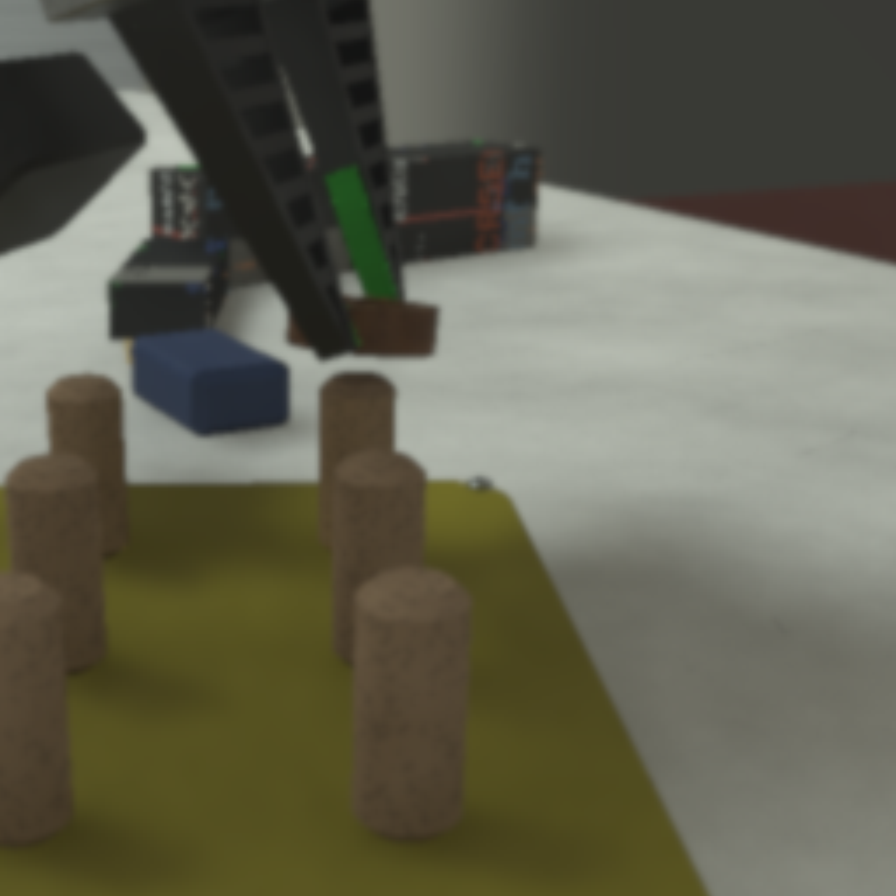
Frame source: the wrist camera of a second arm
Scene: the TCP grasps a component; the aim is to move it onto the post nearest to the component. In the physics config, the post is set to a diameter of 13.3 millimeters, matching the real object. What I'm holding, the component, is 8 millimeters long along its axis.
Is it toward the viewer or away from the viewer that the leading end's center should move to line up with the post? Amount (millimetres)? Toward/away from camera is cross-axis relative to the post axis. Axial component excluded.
Hard to tell from this view: probably between 9 mm toward and 2 mm away. I'd look again from closer, or from another side.

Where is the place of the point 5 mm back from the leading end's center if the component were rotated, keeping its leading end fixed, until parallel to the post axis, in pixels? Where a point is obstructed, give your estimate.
[360, 319]

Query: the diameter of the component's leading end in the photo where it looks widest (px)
150 px

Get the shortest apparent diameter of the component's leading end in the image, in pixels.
16 px

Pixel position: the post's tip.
[358, 377]

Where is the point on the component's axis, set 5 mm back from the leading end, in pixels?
[362, 319]

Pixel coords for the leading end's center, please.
[360, 348]

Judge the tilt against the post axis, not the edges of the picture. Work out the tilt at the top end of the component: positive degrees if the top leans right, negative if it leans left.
+4°

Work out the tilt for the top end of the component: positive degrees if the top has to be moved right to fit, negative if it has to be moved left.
-4°

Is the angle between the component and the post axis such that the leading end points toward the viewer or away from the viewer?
toward

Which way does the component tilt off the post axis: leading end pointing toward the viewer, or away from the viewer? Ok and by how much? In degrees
toward, 7 deg

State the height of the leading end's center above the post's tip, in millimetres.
5 mm

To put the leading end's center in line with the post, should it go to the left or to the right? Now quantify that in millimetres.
0 mm

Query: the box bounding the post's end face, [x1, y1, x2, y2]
[331, 370, 385, 383]

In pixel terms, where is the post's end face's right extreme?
[385, 377]

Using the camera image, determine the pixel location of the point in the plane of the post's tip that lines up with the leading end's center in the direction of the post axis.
[359, 377]
